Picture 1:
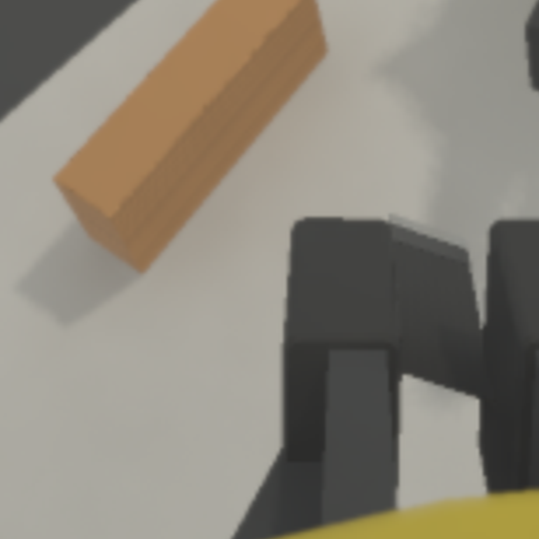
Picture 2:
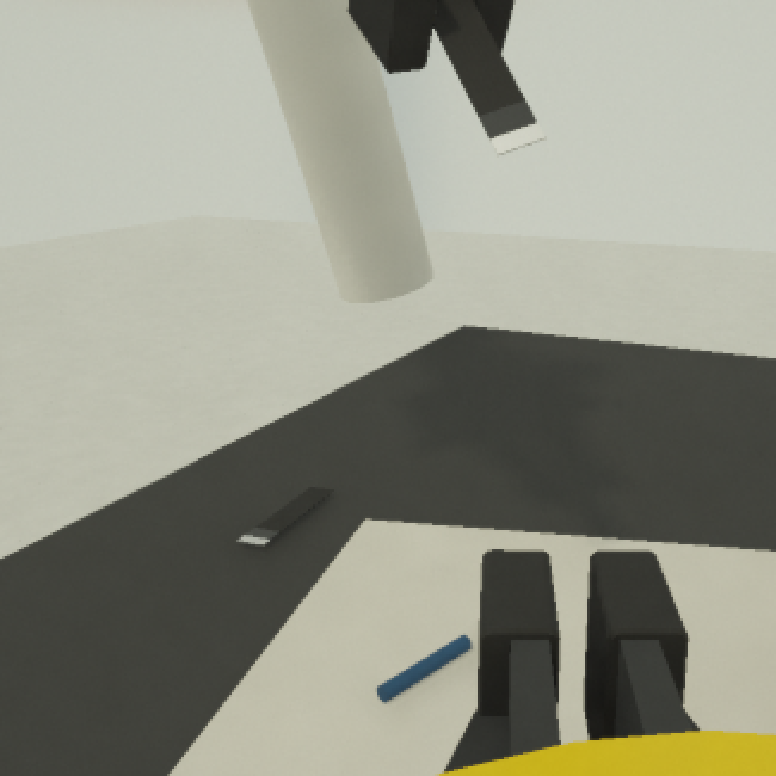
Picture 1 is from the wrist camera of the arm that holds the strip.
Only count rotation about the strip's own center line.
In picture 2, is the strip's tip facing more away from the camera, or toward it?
Toward

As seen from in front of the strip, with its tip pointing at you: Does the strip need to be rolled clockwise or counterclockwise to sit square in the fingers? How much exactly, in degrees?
Clockwise, 18°

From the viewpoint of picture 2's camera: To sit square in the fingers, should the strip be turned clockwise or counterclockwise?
Clockwise
